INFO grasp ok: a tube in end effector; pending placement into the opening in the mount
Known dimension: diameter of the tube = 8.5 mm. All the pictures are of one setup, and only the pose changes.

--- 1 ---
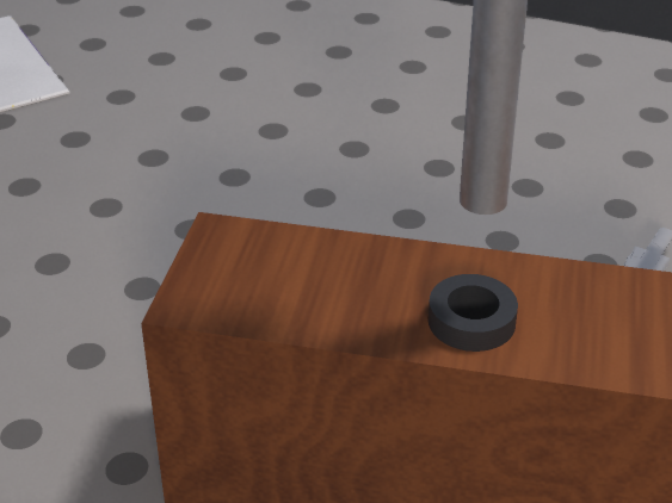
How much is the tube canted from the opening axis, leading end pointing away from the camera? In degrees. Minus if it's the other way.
0
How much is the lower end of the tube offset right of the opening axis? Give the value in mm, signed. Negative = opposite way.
0.2
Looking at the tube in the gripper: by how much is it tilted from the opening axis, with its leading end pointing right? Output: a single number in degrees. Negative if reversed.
0

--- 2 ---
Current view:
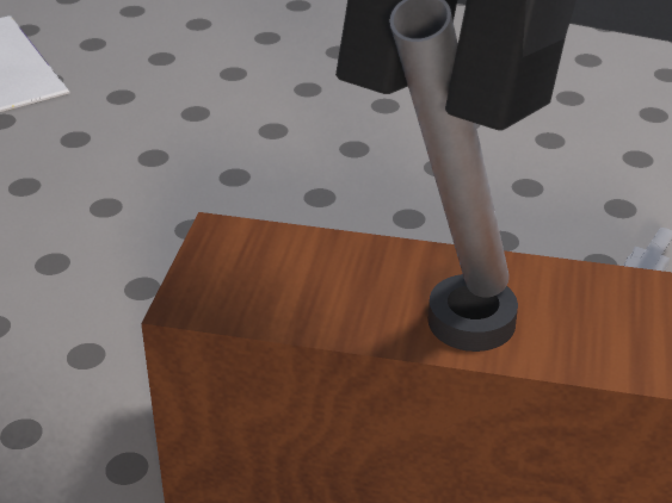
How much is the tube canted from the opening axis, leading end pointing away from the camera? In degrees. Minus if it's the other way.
24
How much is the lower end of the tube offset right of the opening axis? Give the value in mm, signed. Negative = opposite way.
2.1
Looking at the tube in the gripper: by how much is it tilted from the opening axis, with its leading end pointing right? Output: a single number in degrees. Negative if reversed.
9

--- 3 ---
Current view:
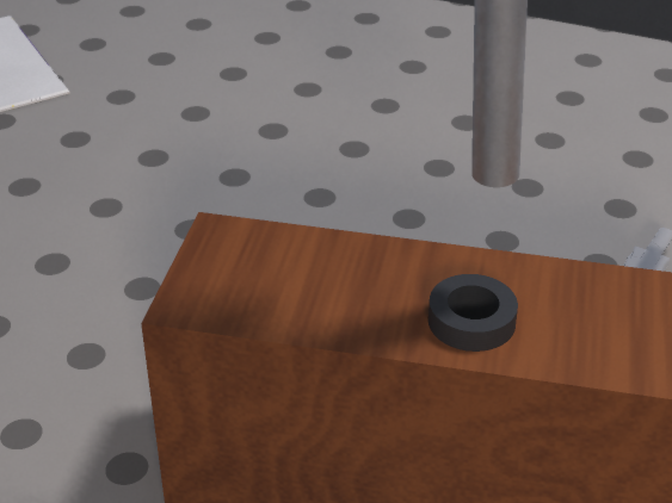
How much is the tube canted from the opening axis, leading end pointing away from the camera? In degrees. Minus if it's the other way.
1
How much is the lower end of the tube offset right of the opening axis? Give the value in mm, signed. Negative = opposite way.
2.0
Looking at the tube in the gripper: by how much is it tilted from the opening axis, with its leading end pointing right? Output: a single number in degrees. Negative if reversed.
3

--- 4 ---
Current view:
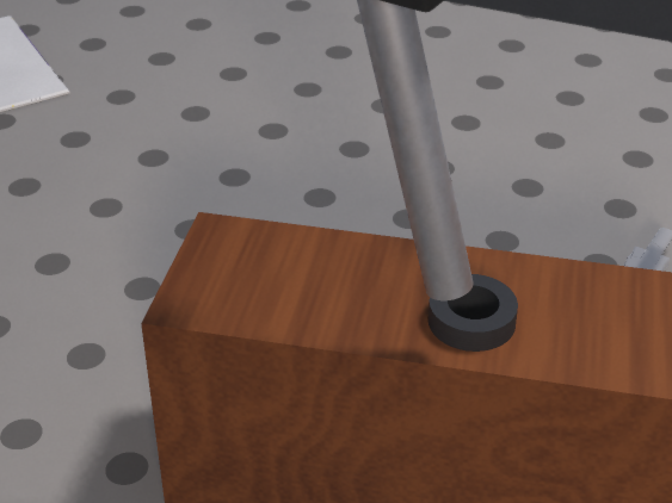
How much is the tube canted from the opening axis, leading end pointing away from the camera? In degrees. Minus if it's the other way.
-5
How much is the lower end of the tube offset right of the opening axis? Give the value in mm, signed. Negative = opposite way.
-4.5
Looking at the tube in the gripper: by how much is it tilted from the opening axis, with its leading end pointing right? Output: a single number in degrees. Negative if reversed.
14
